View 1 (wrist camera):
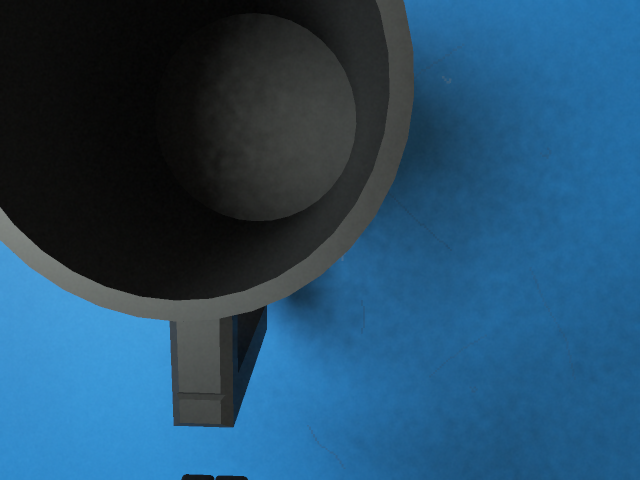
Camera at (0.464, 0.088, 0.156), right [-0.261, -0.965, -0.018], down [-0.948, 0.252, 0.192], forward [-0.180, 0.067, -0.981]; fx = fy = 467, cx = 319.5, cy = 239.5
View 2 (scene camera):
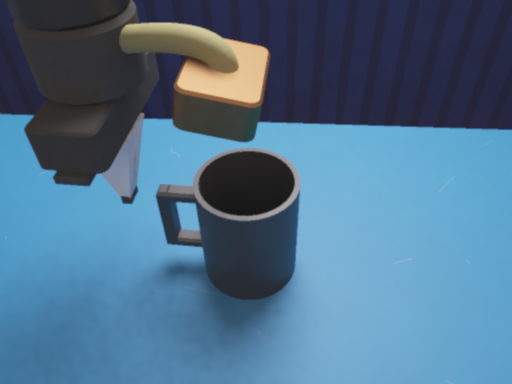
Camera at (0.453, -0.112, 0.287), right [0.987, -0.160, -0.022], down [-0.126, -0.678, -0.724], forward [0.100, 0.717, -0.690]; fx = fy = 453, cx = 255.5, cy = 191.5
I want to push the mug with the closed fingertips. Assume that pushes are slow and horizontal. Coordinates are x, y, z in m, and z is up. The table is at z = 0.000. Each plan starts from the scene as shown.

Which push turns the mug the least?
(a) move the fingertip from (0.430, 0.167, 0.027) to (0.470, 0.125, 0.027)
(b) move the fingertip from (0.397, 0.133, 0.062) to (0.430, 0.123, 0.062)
(b)
